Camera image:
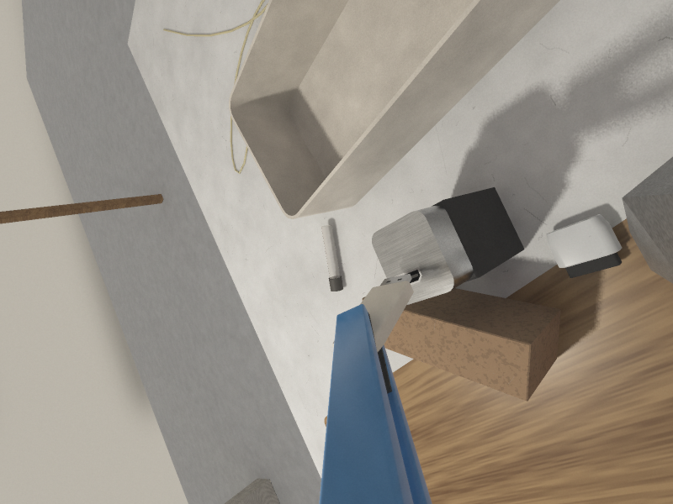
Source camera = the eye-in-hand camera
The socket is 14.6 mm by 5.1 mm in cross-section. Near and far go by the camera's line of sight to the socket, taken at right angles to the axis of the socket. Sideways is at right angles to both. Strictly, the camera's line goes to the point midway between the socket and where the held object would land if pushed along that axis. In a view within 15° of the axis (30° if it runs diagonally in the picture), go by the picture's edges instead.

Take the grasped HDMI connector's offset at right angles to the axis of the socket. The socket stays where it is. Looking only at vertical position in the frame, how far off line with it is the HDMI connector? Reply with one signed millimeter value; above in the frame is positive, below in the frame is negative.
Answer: +1.3 mm
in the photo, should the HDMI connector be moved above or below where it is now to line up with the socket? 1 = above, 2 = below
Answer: 2
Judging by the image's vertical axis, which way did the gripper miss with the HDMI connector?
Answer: Up
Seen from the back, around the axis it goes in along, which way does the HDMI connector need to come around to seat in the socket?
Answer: Counterclockwise
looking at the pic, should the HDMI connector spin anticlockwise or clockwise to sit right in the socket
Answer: anticlockwise
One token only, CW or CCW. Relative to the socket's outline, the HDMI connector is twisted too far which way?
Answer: CW
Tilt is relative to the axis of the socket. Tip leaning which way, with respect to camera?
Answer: Away from the camera.
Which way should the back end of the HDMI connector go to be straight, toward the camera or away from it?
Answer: Away from the camera, by 6°.
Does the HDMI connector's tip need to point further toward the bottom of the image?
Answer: Yes
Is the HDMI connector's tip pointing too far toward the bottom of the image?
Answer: No
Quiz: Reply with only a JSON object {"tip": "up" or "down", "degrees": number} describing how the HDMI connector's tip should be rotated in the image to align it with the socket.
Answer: {"tip": "down", "degrees": 19}
